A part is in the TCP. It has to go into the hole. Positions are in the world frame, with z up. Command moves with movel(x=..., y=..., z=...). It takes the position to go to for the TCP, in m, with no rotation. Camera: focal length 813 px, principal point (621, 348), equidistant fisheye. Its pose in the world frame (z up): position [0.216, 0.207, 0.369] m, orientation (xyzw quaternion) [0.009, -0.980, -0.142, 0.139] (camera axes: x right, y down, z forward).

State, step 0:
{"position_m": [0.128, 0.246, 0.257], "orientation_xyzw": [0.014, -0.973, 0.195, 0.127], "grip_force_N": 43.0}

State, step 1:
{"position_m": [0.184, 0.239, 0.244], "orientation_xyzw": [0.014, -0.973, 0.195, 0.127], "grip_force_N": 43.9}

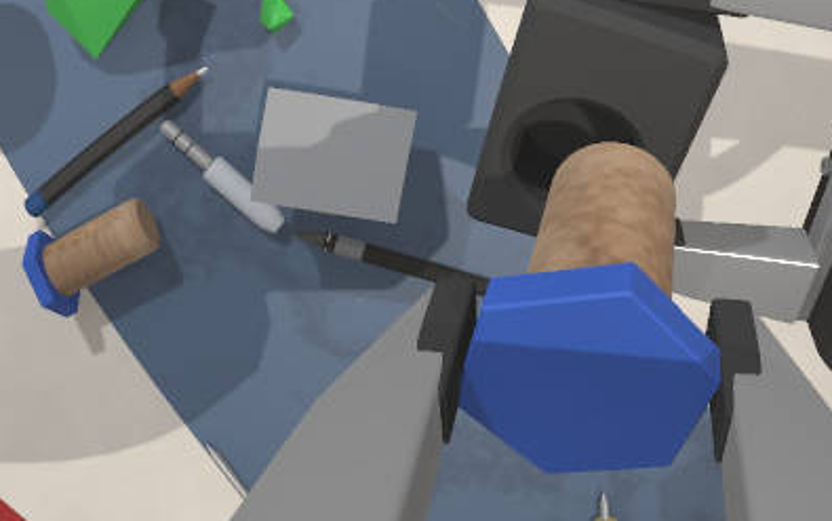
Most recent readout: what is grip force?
43.9 N
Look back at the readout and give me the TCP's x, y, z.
[0.184, 0.239, 0.244]
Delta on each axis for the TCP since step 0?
[0.056, -0.007, -0.013]
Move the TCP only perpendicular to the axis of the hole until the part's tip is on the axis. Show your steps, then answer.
Now at [0.184, 0.239, 0.244]
Move by [0.009, -0.003, -0.001]
x: 0.184 + 0.009 = 0.193
y: 0.239 - 0.003 = 0.236
z: 0.244 - 0.001 = 0.243
So: movel(x=0.193, y=0.236, z=0.243)
